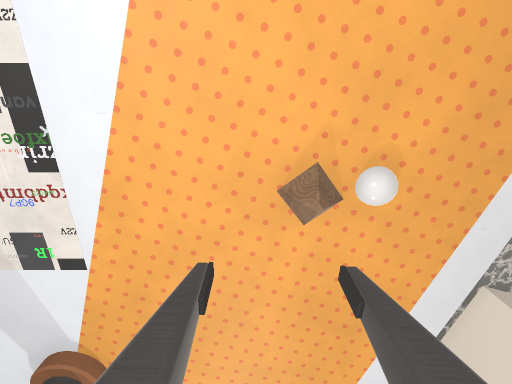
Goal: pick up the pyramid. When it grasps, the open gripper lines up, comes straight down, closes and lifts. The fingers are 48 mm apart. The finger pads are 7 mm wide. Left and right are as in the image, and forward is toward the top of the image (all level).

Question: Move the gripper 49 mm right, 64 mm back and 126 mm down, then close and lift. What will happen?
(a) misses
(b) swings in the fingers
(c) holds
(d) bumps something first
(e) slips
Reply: a
